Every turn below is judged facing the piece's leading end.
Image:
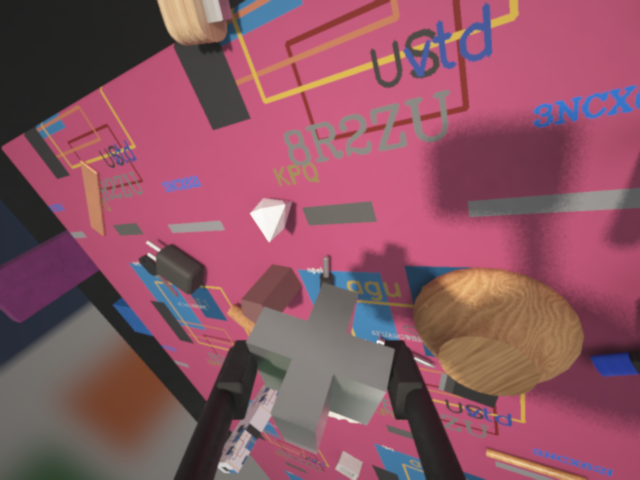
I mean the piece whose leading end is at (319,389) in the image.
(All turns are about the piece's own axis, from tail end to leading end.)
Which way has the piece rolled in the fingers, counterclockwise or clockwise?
Counterclockwise
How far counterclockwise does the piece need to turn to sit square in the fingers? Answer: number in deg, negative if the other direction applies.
-19
